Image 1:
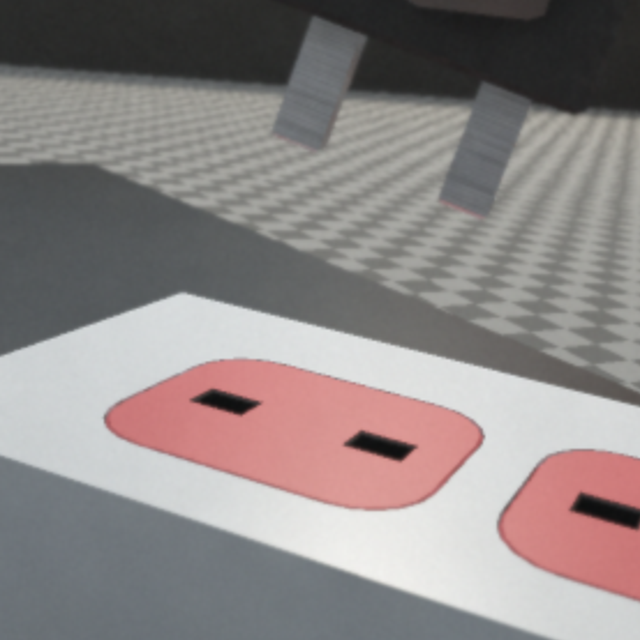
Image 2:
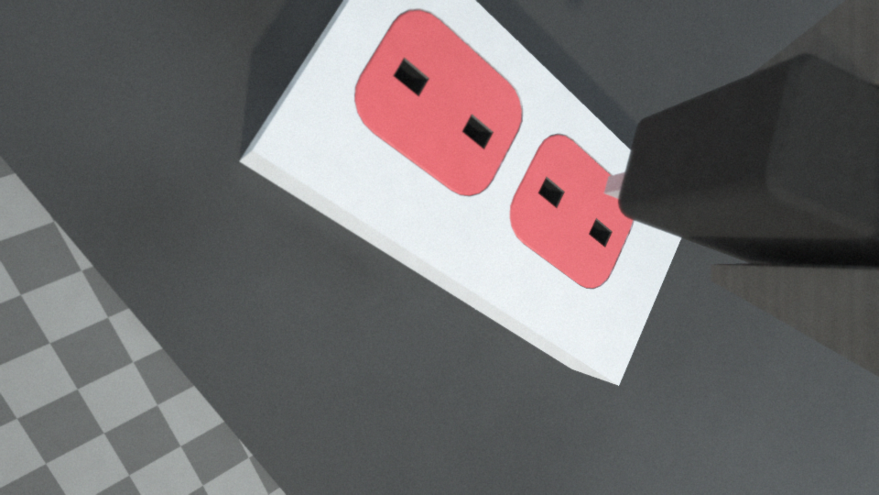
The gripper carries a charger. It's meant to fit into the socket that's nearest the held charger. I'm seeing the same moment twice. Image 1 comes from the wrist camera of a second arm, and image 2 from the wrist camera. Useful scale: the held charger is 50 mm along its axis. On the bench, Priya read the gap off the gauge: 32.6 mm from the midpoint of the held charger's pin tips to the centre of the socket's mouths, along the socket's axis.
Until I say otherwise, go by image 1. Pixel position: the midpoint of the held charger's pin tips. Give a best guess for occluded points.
[379, 175]
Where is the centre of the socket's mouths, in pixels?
[301, 423]
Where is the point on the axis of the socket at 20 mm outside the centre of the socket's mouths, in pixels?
[319, 268]
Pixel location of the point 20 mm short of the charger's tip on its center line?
[436, 24]
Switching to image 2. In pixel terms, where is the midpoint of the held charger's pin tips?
[657, 205]
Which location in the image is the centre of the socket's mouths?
[576, 213]
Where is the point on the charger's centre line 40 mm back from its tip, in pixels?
[826, 179]
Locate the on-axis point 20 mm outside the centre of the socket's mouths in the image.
[631, 211]
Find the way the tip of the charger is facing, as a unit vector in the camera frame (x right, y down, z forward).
[-0.26, 0.02, 0.97]
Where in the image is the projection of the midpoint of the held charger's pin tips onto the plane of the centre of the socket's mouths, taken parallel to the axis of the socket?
[561, 208]
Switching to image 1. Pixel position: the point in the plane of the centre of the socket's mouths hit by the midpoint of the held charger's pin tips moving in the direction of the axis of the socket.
[347, 429]
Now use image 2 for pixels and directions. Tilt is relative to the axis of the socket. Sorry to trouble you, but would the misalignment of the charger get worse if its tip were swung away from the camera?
Yes
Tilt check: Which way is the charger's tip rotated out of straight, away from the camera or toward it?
The tip is rotated 13° away from the camera.
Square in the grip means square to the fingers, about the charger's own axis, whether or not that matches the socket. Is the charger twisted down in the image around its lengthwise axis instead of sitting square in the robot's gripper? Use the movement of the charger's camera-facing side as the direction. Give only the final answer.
no
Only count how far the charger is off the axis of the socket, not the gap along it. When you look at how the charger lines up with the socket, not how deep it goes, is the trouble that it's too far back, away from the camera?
No
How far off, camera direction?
5.7 mm too close to the camera.
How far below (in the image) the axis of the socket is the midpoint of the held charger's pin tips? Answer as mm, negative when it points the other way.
-1.4
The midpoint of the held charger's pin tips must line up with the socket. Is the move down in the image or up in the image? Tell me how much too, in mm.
down, 1.4 mm
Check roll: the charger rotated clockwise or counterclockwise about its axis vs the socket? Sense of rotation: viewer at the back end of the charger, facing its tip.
counterclockwise
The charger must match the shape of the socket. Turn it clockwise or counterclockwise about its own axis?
clockwise
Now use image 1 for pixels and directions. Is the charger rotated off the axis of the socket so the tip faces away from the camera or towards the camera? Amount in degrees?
away, 2°
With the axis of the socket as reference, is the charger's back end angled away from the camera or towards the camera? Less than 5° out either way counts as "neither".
neither
